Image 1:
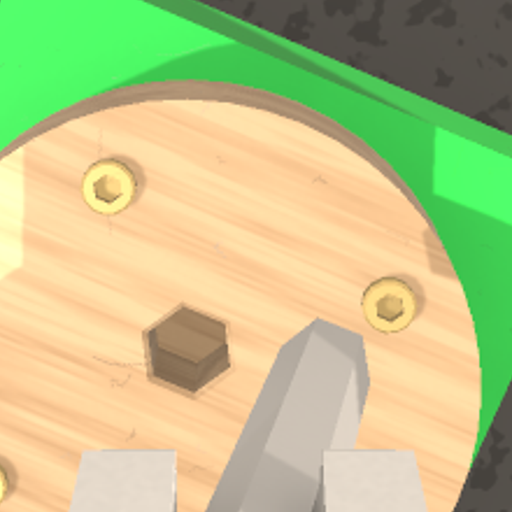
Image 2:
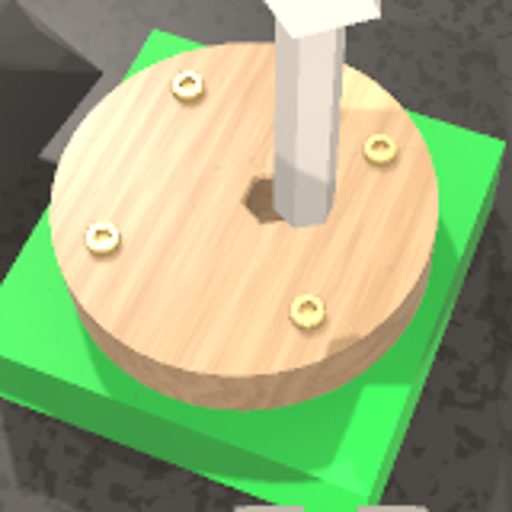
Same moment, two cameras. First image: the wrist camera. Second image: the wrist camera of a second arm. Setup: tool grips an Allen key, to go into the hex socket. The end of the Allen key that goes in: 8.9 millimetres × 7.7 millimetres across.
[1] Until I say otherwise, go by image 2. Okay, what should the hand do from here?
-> Swing the Allen key's back end 3 degrees left and 8 degrees to the near side, pivoting on its tip. Roll it 3 degrees clockwise, as seen from its back end. Move the Allen key 4.6 mm left and 13.7 mm to the far side. Then guide it straight in.

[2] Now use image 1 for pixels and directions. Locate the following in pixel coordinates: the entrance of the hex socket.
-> (188,351)

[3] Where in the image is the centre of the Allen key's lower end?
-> (326,362)

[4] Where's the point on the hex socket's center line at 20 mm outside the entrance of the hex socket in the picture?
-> (181,416)

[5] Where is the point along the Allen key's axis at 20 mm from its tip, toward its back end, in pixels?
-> (303,428)

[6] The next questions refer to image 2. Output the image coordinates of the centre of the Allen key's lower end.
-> (304,207)

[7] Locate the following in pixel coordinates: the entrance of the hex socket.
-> (273,198)

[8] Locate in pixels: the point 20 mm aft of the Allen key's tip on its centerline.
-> (307,112)

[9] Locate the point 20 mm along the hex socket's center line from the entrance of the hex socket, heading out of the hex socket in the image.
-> (268,128)

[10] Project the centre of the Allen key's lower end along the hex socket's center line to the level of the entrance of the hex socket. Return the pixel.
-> (306,271)

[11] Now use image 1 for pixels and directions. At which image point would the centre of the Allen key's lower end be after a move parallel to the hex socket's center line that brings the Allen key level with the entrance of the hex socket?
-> (317,304)

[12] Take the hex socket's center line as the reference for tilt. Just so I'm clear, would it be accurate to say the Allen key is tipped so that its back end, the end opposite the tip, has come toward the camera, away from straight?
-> Yes

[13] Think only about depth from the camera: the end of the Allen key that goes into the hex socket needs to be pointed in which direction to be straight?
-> Toward the camera

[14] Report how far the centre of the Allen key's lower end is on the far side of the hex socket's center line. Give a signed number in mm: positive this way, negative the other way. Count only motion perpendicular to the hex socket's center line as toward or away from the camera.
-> -5.0

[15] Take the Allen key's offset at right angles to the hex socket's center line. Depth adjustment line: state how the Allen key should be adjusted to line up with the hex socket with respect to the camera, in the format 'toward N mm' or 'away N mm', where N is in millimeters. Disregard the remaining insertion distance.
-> away 5.0 mm
